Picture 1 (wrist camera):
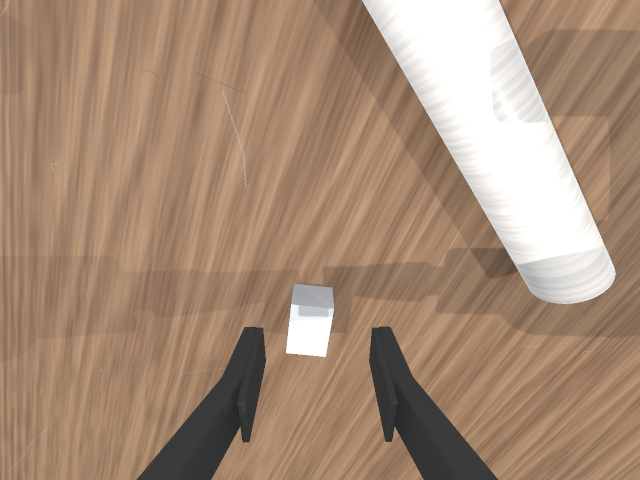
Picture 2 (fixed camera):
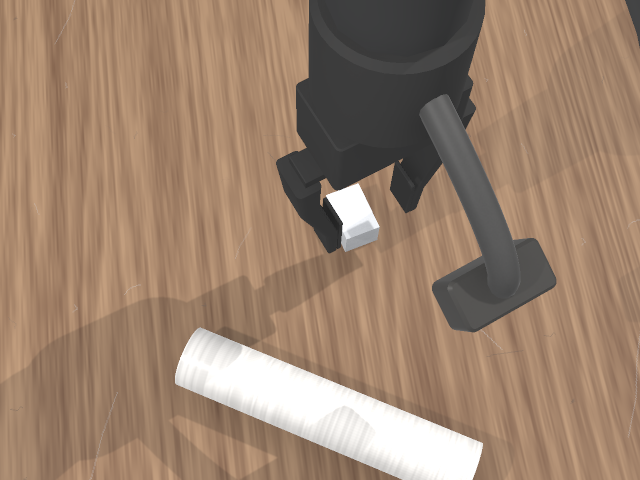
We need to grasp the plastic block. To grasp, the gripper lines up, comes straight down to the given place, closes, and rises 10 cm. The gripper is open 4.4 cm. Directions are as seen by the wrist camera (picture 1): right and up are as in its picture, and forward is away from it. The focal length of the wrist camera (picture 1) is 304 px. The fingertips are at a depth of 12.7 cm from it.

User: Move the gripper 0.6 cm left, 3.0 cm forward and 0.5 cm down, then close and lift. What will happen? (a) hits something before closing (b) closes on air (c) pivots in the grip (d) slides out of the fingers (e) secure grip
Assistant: b

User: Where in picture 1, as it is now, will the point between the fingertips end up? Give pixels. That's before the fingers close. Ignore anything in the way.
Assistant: (305, 332)

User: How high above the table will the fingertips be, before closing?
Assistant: 2.5 cm
